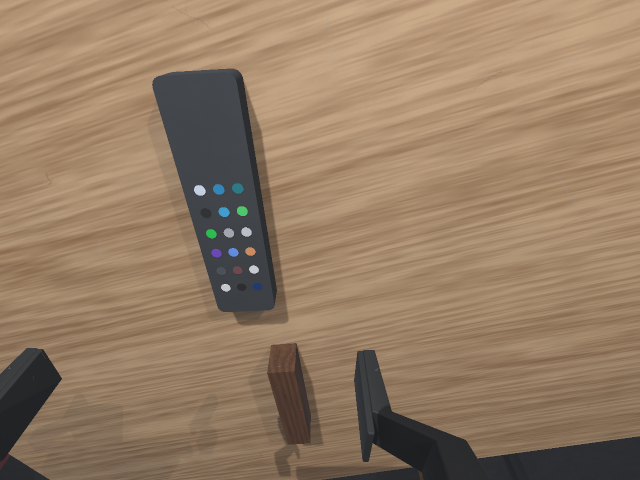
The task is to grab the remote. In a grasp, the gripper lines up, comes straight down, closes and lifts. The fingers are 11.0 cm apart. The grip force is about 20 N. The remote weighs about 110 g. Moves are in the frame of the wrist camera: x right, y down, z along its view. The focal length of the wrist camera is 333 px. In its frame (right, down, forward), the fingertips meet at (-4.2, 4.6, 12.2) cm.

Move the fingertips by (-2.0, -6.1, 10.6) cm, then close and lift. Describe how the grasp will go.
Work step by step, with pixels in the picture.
Open fingertips: (149, 216) and (310, 218)
Their height above the table: 1.1 cm
Way in: clear.
The fingers overlap it by 0.8 cm from their tips.
Width at the pads: 4.5 cm
Once gripped, the pads press on it head-on.
Weight: about 110 g
Center of mass: (228, 211), 0.4 cm horizontally from the middle of where it's gripped
The pads can hold that.
Answer: It's held firmly, and lifts cleanly.
